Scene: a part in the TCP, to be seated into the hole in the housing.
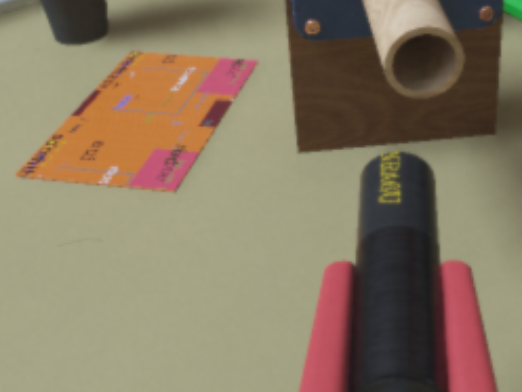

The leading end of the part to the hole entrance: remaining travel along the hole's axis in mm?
36.2 mm
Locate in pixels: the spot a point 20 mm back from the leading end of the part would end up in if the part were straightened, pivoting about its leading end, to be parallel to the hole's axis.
(416, 250)
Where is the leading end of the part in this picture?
(397, 180)
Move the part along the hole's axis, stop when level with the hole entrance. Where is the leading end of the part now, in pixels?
(372, 85)
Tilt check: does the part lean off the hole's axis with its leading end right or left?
Right
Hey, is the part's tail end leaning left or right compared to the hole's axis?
Left
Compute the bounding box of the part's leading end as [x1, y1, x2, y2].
[360, 150, 434, 208]
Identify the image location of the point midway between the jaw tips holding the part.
(398, 271)
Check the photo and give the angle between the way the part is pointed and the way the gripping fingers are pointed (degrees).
0.0
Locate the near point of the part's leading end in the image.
(387, 151)
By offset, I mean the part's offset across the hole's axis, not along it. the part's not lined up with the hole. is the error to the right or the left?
to the left
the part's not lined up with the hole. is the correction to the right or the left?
to the right
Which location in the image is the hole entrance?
(424, 63)
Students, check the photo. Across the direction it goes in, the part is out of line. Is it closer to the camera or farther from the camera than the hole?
Farther
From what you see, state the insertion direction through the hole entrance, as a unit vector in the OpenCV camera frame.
[-0.16, -0.50, 0.85]
